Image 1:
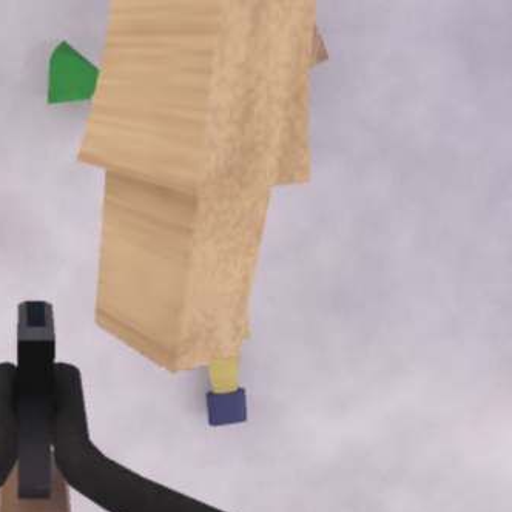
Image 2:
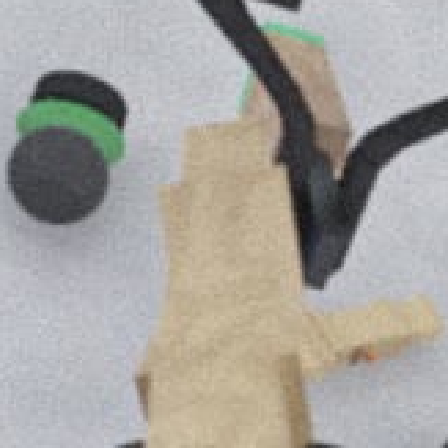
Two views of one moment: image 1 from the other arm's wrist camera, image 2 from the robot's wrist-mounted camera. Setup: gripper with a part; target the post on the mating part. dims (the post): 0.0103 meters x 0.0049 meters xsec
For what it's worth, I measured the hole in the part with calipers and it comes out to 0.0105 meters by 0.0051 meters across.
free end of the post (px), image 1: (35, 313)
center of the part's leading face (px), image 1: (162, 339)
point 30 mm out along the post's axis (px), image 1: (39, 63)
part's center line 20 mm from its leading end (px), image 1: (185, 167)
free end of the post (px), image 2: (320, 259)
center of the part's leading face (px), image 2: (234, 176)
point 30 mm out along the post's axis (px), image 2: (346, 377)
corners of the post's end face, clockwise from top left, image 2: (322, 232), (339, 236), (319, 286), (302, 282)
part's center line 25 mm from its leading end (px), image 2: (234, 277)
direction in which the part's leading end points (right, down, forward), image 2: [0.03, -0.65, 0.76]
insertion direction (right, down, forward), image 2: [0.00, -0.59, 0.81]
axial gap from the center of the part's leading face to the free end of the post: 0.8 mm
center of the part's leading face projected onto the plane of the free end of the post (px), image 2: (233, 174)
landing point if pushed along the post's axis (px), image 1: (161, 344)

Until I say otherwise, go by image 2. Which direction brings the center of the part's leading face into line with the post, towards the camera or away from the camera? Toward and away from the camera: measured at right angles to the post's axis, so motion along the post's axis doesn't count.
away

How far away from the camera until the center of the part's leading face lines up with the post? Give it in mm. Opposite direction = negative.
14.5

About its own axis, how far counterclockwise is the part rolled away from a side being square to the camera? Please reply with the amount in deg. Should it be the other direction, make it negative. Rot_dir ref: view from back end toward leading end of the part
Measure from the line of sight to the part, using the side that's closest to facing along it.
10

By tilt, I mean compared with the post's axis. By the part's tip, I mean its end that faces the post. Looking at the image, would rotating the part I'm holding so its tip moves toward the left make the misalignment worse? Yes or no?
No

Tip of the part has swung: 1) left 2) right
2

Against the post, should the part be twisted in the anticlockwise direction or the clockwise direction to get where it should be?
clockwise

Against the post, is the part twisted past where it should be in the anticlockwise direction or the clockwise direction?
anticlockwise

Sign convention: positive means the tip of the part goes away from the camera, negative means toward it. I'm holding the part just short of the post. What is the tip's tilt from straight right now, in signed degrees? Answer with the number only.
-4
